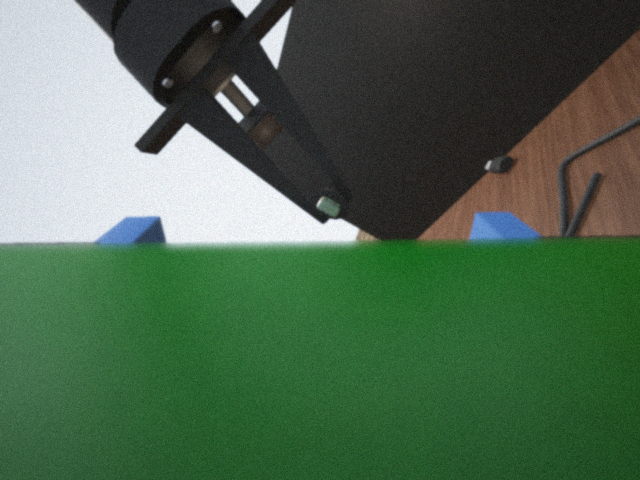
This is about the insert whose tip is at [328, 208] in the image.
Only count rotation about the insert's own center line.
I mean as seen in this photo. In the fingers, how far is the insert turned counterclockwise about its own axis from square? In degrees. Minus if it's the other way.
19
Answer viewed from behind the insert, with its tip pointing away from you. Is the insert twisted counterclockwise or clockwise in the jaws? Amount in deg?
19° clockwise
